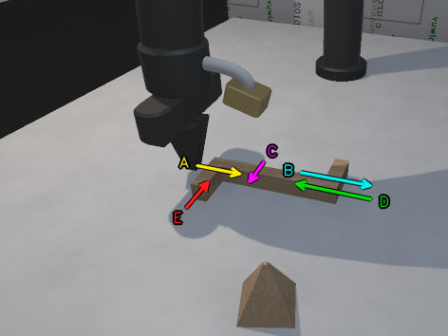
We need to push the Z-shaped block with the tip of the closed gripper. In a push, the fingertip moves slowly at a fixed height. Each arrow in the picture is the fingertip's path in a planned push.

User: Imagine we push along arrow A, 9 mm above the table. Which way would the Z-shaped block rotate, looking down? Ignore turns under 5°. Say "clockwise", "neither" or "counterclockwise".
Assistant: neither

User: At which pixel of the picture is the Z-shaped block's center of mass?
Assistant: (272, 179)

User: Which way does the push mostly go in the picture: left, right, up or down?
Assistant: right

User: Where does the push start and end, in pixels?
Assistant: From (197, 165) to (239, 173)
